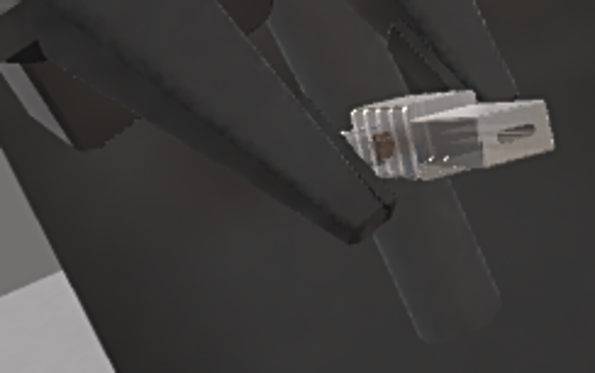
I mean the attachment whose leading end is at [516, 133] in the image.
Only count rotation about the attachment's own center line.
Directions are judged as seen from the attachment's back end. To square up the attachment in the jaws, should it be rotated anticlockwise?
no
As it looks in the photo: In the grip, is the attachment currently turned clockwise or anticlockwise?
clockwise
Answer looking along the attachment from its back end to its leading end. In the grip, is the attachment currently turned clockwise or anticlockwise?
anticlockwise
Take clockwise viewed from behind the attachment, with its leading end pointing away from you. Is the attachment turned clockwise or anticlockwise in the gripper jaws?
anticlockwise
